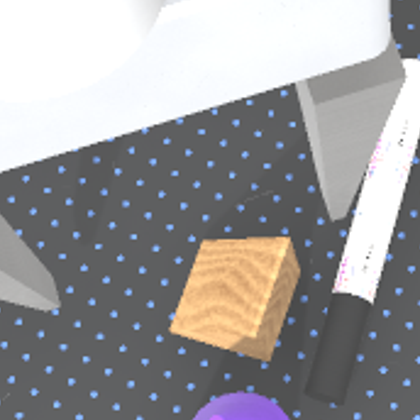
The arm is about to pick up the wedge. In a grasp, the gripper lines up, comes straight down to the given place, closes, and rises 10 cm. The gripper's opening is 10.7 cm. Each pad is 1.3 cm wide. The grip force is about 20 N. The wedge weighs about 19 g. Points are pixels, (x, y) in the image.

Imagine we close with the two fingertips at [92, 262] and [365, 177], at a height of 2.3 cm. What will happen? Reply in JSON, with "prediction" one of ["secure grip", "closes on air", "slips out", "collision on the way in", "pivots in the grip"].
{"prediction": "closes on air"}
